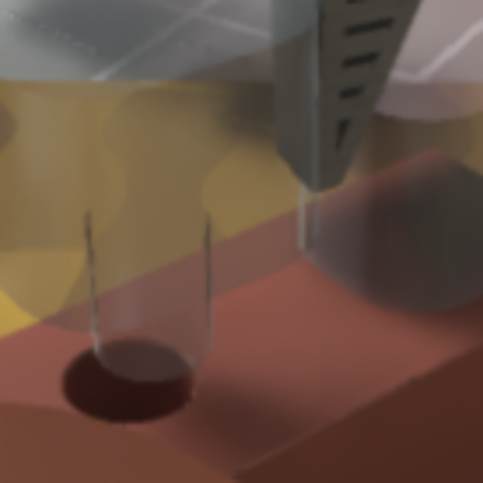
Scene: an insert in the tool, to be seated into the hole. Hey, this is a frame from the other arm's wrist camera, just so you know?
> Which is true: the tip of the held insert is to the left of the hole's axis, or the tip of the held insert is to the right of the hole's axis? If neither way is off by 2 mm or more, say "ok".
Right
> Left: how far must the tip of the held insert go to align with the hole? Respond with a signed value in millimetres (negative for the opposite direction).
3
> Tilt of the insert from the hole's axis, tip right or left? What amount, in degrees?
0°
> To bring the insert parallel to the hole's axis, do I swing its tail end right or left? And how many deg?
0°
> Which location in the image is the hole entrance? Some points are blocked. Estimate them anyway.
[130, 379]
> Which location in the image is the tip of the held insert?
[153, 347]
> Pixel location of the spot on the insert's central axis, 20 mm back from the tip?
[147, 215]
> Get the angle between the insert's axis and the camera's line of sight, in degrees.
53
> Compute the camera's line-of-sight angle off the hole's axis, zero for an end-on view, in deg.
52
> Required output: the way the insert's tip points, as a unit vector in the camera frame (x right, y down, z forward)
[-0.01, 0.82, 0.58]
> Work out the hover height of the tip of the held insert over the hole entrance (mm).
6
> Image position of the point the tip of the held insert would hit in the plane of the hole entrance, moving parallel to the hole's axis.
[155, 384]
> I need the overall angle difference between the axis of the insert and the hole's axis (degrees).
0
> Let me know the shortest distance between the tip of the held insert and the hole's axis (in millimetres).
3
